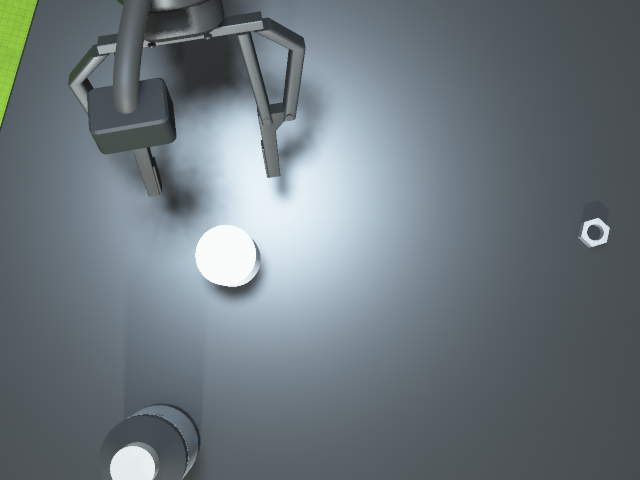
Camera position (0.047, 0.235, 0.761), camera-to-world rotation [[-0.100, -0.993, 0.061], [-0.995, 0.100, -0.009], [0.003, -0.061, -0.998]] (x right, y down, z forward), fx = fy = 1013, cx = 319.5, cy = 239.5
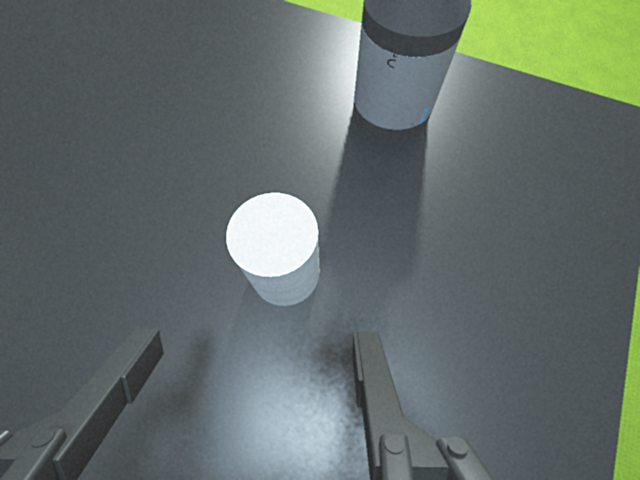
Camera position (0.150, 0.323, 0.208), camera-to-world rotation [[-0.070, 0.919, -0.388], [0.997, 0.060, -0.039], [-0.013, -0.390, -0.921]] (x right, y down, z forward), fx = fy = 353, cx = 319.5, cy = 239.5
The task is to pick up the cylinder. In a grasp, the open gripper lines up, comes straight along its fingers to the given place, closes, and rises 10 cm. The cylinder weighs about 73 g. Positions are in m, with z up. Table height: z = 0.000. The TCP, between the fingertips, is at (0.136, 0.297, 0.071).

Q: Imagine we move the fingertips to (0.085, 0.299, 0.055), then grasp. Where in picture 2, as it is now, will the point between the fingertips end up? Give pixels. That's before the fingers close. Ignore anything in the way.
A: (282, 237)

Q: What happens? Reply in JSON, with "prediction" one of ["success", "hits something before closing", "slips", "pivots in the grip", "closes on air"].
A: {"prediction": "success"}
